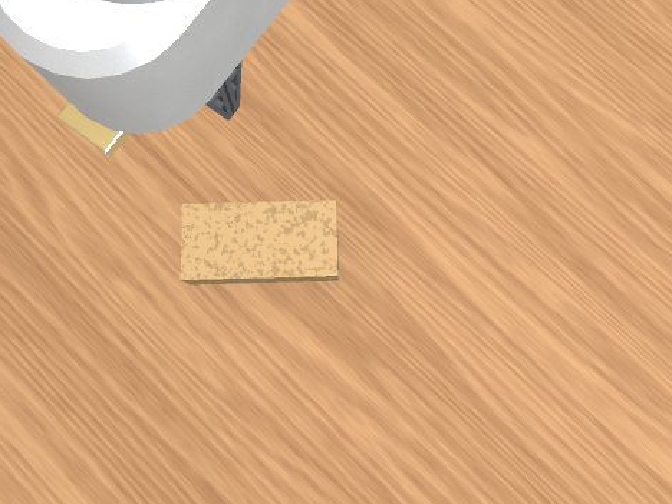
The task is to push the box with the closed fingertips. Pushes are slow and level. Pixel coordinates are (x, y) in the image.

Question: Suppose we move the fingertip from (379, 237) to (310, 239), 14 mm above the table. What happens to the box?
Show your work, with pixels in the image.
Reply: In the image, it goes mostly left.
The center of mass is at (261, 243).
The push's line passes through the center of mass.
Pushing left, through the center of mass, slides it with almost no turn.
Answer: It slides along with almost no turn.
